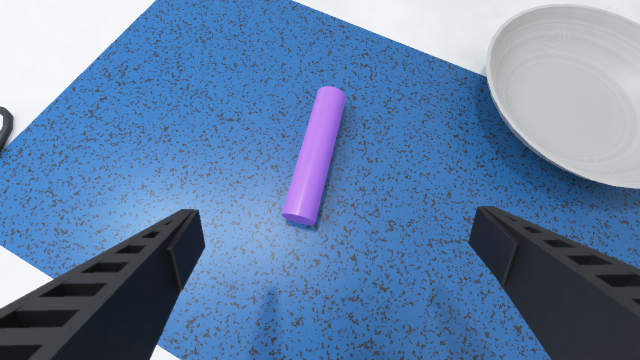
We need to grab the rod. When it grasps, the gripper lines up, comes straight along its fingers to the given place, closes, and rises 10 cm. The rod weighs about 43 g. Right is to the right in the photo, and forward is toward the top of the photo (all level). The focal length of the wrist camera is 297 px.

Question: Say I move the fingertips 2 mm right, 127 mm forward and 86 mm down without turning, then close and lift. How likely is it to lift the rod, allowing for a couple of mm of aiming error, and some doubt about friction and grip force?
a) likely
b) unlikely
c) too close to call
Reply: a

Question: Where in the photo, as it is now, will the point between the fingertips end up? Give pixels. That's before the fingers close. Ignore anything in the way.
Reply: [328, 91]
